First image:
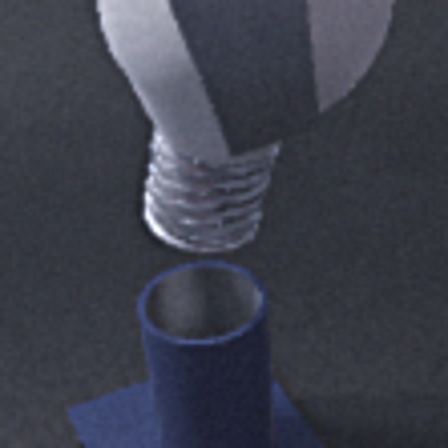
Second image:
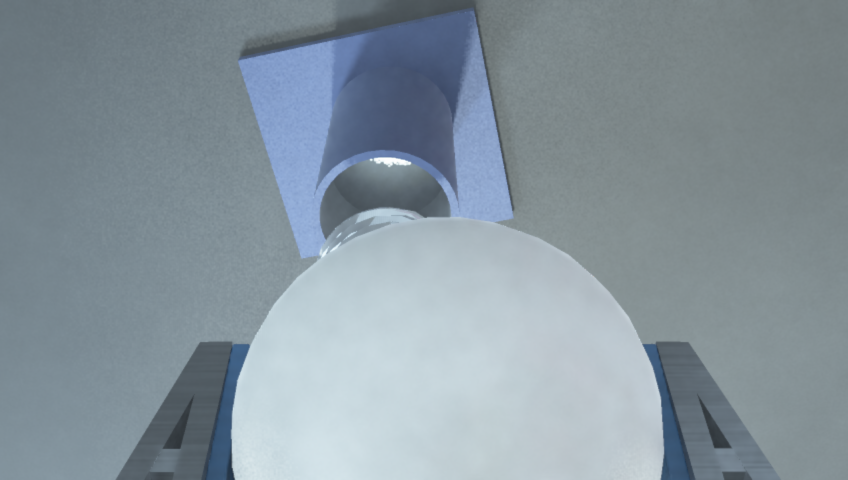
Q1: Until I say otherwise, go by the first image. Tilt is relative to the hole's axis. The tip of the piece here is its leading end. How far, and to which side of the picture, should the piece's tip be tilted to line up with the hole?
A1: 12° to the right

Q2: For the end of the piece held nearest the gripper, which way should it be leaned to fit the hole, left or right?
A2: left

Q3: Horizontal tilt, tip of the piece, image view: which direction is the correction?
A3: Right

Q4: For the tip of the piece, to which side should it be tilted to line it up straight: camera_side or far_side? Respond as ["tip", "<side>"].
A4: ["tip", "camera_side"]

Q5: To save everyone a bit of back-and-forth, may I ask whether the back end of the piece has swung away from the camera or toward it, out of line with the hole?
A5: Toward

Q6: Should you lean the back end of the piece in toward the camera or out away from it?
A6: away

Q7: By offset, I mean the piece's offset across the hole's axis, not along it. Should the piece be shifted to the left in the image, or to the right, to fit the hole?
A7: It should be shifted to the left.

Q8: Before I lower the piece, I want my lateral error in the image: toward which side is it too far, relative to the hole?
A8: The right.
